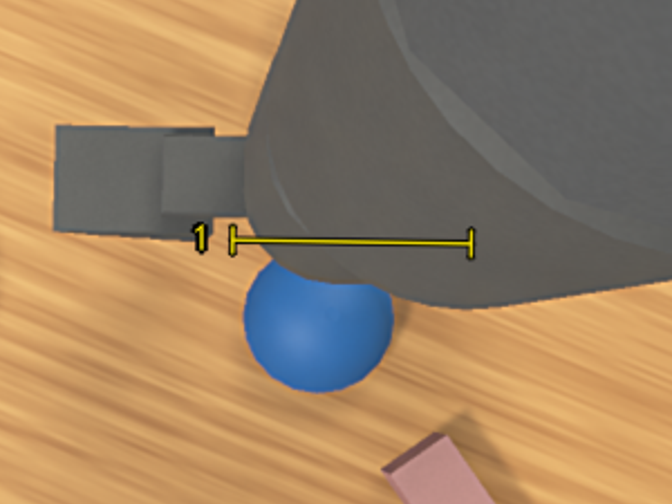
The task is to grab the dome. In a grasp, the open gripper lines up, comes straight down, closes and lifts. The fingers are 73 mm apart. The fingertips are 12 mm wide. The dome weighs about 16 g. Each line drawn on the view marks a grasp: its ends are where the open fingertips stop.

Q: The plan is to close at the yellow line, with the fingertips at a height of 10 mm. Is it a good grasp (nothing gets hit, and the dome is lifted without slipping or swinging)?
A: No.
